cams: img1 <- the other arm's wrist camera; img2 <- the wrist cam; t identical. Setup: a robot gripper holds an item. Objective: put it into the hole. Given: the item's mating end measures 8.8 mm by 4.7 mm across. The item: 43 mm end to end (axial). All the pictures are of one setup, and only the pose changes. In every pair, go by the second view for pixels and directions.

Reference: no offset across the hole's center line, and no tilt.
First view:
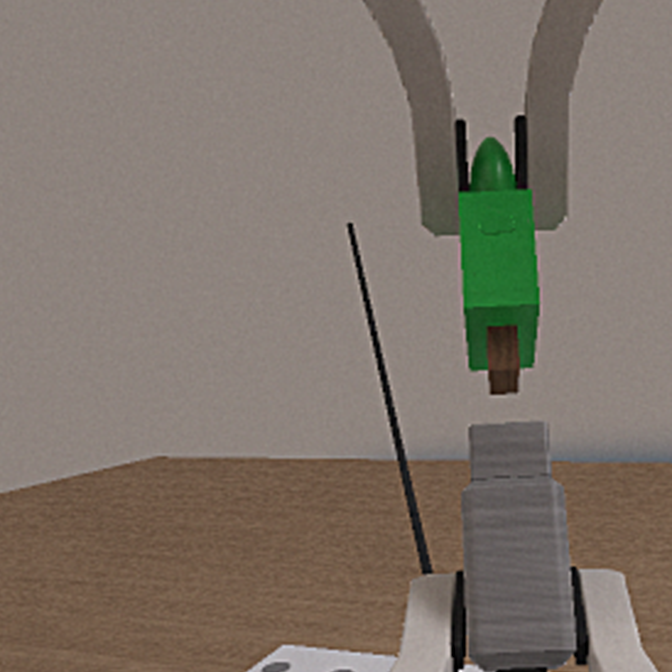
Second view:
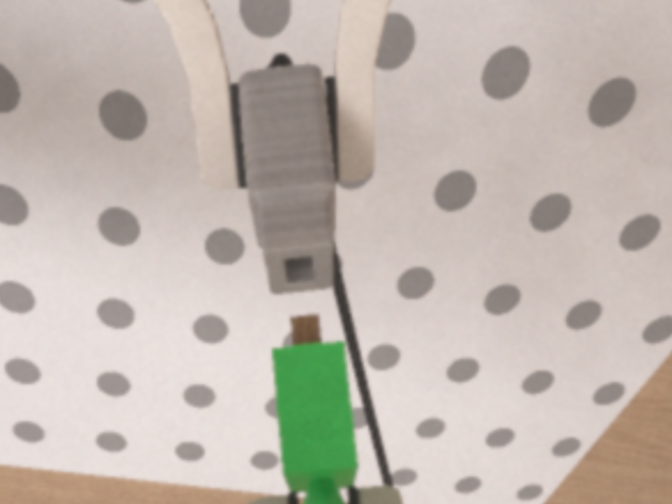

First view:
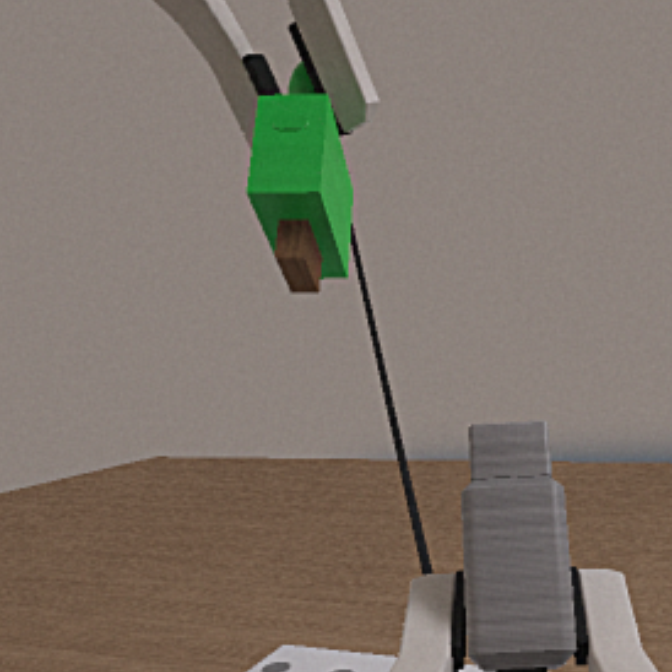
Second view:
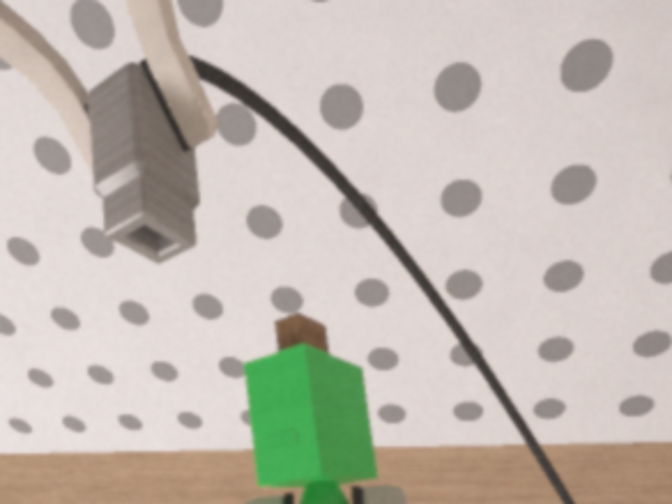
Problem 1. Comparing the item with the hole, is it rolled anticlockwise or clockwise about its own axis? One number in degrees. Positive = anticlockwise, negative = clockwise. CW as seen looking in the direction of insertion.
0
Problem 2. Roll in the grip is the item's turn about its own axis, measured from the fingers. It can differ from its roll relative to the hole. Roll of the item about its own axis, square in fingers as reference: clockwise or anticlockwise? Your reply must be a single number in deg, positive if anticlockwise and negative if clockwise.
29
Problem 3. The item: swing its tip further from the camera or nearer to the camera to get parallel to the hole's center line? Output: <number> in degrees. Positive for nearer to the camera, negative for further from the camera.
-5
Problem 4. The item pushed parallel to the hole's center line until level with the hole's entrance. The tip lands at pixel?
(280, 166)
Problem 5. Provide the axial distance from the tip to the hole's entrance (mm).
29.4 mm

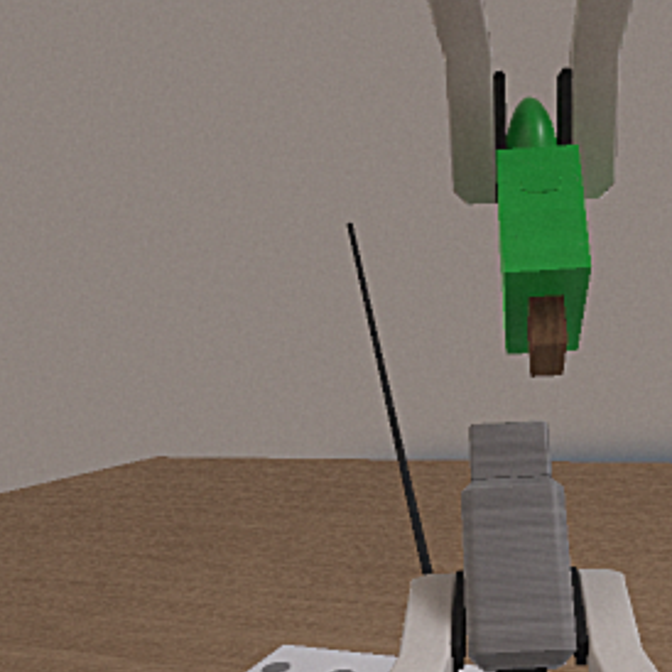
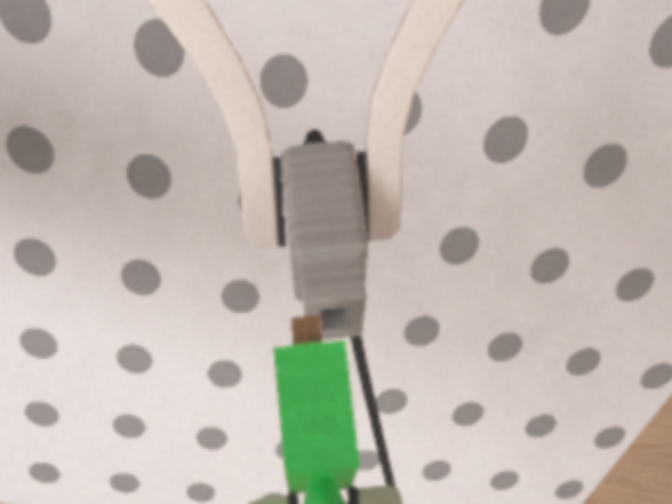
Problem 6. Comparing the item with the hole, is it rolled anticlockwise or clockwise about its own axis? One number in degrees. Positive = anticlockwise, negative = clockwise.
-1
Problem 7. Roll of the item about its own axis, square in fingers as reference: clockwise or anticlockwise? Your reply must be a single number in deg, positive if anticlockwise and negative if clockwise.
-2
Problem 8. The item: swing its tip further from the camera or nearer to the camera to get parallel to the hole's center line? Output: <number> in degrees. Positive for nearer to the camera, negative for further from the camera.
-3
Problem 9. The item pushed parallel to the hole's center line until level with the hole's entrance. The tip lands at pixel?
(301, 291)
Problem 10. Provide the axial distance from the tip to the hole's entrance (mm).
6.7 mm

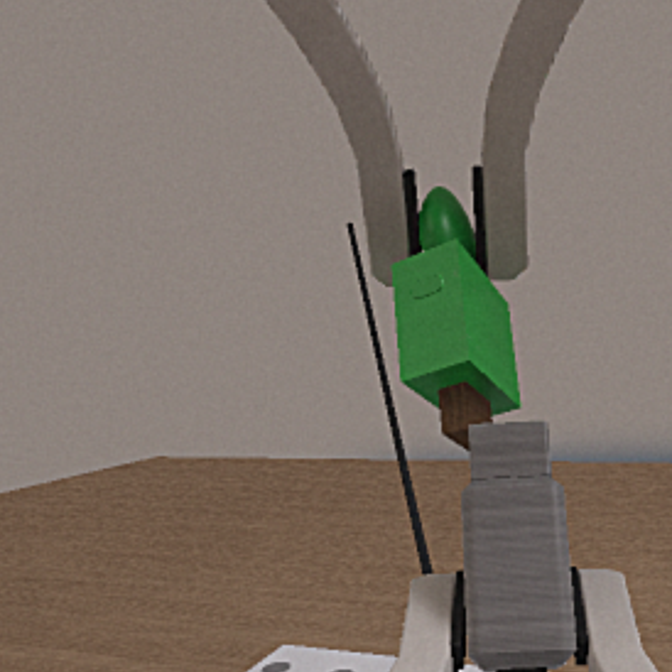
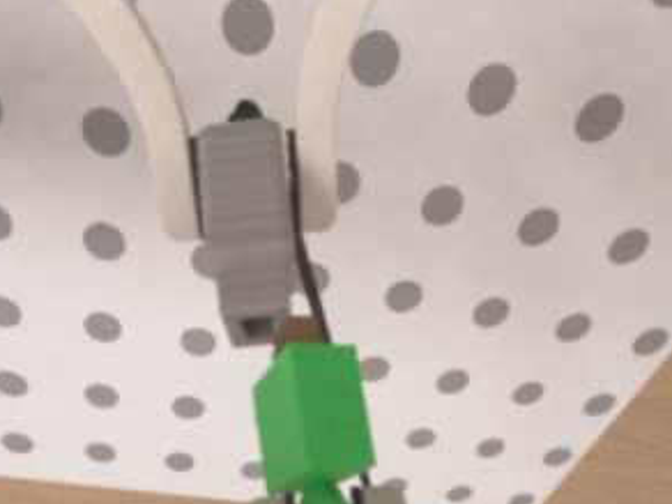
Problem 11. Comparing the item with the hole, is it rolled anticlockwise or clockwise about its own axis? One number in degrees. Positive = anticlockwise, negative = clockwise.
-24
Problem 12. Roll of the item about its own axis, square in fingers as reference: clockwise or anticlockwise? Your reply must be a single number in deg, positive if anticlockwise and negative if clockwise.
-24
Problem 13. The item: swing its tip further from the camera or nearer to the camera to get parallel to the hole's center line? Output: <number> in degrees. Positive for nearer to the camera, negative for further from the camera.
0
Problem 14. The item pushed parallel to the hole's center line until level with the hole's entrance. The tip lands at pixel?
(293, 324)
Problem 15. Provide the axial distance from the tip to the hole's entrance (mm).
0.4 mm

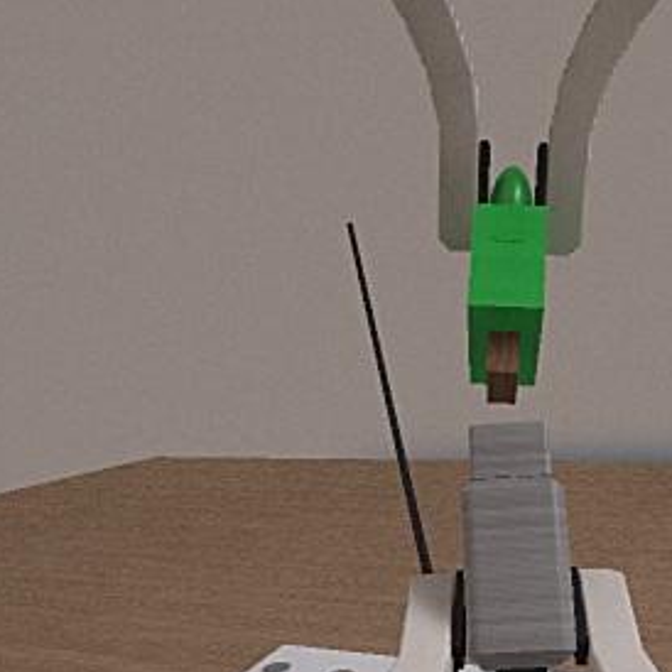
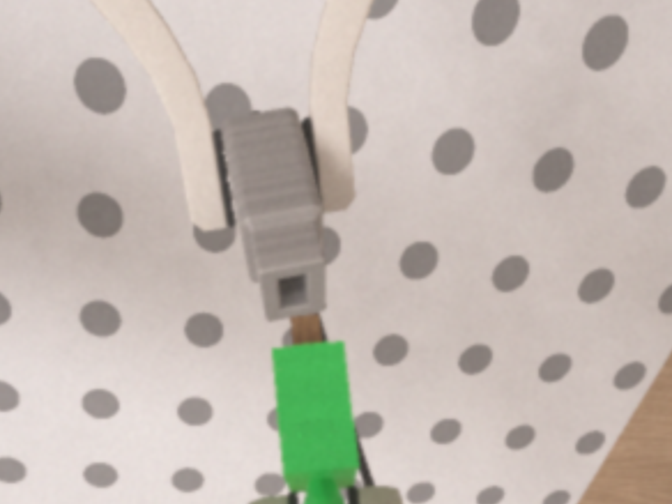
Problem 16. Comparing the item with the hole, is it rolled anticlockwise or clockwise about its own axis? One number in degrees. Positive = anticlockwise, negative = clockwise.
1
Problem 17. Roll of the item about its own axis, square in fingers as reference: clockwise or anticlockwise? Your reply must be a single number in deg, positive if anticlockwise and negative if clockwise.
0
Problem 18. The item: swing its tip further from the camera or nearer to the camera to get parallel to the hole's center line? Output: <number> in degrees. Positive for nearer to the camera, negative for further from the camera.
-8
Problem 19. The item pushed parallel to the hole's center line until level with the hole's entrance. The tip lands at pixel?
(296, 286)
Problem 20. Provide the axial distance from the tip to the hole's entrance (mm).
7.8 mm

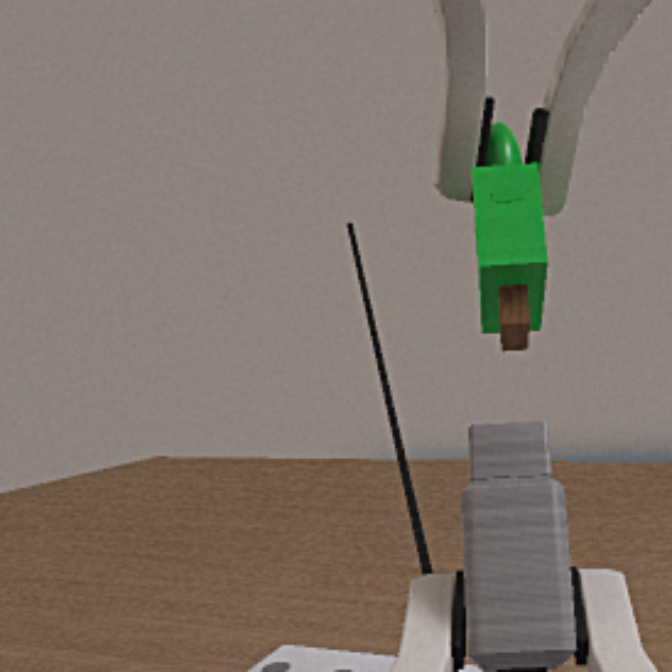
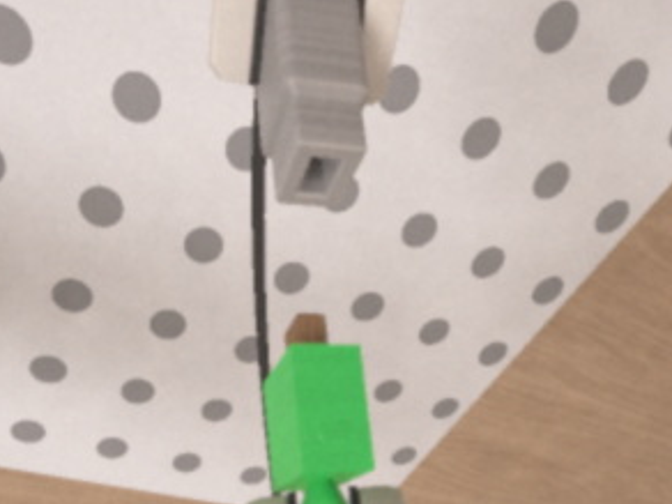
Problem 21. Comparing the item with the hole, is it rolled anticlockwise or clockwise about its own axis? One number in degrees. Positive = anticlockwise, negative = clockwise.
0
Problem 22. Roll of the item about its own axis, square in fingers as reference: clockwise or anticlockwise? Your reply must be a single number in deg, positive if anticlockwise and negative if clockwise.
-17
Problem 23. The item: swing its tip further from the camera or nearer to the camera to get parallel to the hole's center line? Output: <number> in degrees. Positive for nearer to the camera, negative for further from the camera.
-2
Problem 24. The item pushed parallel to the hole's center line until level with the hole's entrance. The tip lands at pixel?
(291, 206)
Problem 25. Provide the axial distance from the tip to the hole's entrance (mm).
21.7 mm
